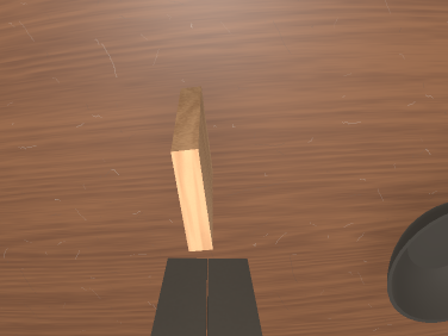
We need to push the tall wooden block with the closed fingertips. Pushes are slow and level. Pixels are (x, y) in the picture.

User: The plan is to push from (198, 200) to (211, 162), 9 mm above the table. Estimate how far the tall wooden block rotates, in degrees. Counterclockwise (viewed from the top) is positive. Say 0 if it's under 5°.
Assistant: 8
